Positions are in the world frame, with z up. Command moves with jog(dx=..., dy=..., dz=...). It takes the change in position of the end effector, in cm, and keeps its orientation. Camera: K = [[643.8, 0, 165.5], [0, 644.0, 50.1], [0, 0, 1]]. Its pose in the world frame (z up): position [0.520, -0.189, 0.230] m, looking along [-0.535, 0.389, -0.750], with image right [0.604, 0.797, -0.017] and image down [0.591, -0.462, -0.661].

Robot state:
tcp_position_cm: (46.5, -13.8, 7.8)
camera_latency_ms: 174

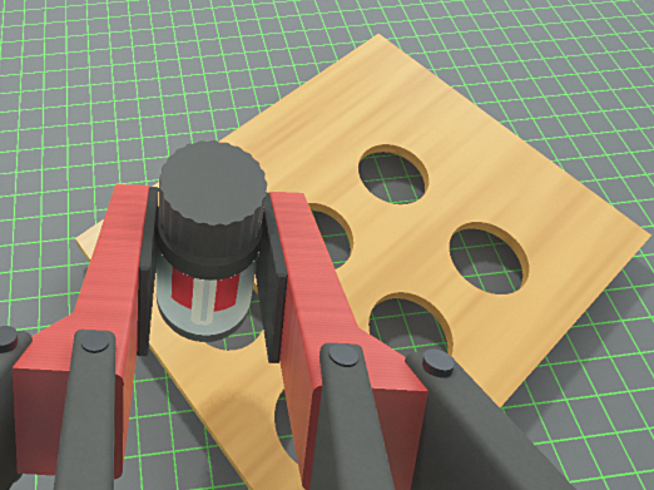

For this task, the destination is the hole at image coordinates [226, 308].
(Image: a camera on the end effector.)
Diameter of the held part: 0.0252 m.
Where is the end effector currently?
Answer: (46.5, -13.8, 7.8)
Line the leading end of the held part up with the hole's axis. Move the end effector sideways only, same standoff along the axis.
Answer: jog(dx=-0.4, dy=1.5, dz=0.0)
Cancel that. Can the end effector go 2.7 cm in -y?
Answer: jog(dx=0.0, dy=-2.7, dz=0.0)
